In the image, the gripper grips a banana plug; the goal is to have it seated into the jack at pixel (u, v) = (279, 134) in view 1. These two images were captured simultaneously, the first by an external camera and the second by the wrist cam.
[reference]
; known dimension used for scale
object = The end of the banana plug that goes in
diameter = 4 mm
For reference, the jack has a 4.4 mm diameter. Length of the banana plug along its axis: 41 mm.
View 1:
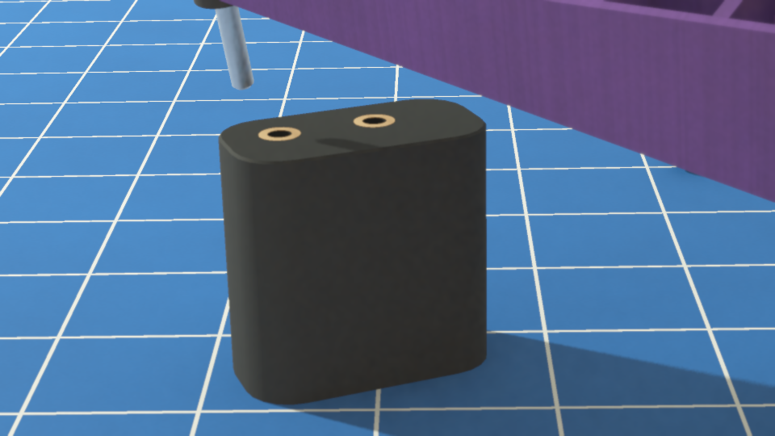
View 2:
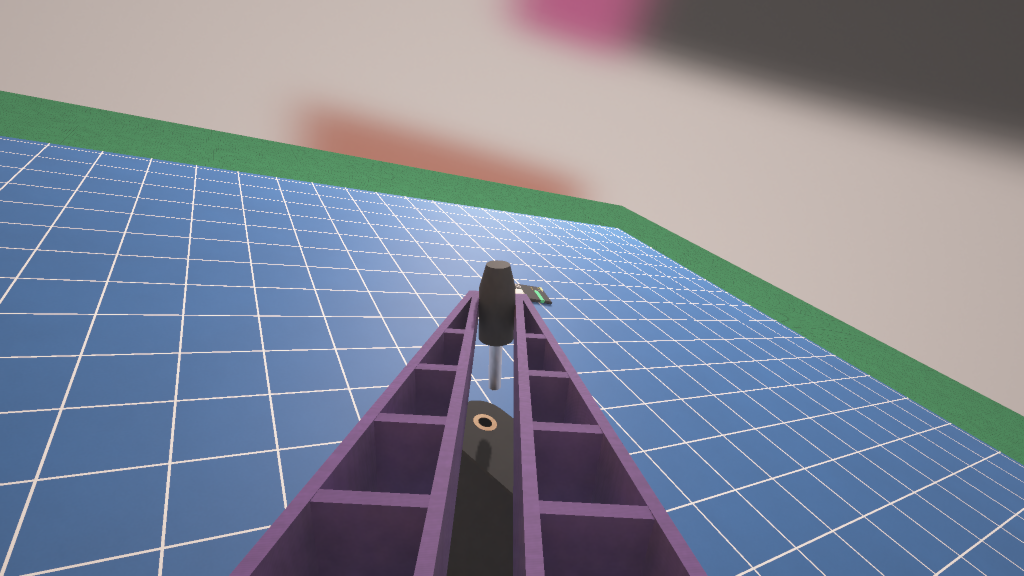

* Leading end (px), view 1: [243, 86]
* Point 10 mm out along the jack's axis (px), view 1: [276, 79]
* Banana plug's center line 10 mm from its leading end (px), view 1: [232, 36]
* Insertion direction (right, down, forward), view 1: [0.02, 0.93, 0.36]
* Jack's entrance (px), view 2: [485, 422]
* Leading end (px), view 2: [494, 388]
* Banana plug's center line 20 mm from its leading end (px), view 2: [496, 331]
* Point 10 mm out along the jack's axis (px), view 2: [493, 396]
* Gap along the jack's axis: 8 mm
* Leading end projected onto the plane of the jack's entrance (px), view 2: [488, 407]
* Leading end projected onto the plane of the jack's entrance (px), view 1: [246, 127]

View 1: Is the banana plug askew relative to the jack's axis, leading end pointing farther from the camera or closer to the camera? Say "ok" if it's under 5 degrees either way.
Farther

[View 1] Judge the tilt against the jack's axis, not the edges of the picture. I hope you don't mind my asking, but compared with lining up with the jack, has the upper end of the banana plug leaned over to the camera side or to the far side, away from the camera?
Camera side

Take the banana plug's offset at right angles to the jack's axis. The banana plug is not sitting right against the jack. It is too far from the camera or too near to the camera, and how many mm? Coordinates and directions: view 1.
Too far from the camera, by 5 mm.

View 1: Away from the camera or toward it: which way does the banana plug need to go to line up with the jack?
toward

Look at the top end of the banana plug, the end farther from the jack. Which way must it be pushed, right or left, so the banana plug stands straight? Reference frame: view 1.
Right

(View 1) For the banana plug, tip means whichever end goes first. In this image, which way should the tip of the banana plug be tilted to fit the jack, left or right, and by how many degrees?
Left, 8 degrees

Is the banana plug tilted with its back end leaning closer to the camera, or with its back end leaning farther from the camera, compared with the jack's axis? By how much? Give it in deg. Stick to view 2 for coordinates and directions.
2 degrees closer

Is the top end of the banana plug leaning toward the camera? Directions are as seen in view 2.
Yes
